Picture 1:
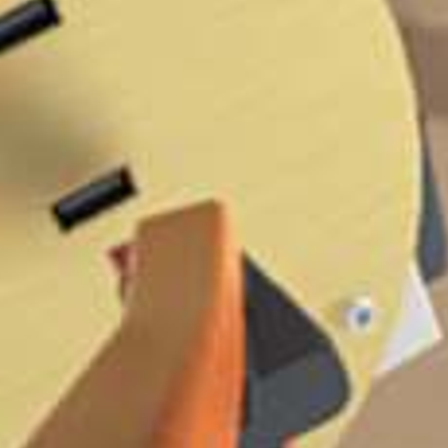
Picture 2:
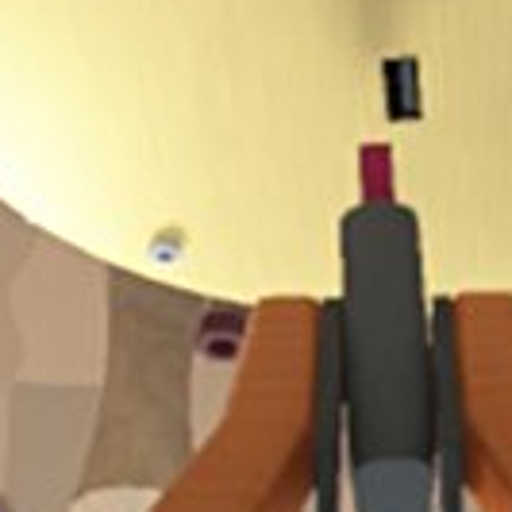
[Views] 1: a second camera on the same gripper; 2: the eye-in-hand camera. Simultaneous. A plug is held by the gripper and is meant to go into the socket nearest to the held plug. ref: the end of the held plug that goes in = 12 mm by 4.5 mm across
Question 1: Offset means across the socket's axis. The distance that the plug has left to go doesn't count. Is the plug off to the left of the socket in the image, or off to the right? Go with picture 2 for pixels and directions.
It's off to the left.
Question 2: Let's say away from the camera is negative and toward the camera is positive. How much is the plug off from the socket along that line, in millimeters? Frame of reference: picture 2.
-2.6 mm
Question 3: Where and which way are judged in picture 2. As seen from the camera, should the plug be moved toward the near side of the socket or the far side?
near
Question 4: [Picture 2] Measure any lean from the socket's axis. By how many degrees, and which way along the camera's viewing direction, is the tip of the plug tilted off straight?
3° away from the camera
